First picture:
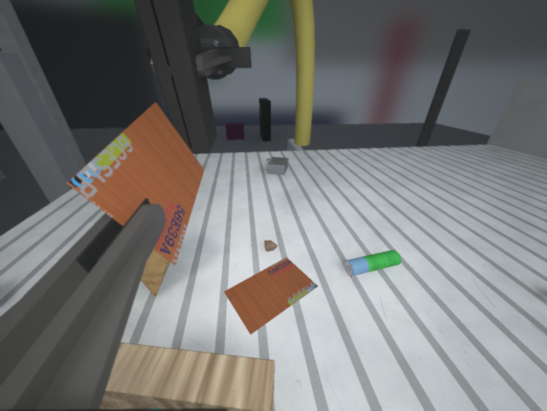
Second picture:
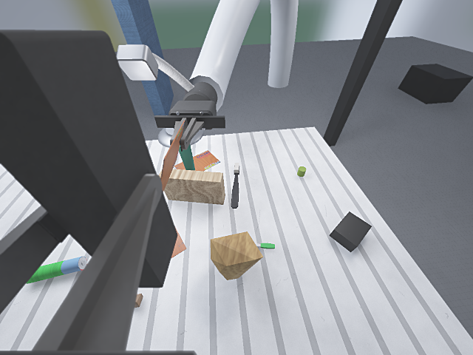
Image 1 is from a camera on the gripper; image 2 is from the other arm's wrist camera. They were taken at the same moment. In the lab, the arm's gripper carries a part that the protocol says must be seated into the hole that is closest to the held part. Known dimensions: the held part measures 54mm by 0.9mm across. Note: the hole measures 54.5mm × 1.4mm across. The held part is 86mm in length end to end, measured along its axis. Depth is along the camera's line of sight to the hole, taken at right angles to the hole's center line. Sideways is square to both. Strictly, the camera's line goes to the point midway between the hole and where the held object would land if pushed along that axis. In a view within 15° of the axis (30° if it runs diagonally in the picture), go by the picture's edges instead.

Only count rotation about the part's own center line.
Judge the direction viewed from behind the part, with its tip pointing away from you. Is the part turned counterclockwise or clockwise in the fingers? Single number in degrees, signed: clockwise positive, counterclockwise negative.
-20

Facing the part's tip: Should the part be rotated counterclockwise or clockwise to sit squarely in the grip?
Counterclockwise
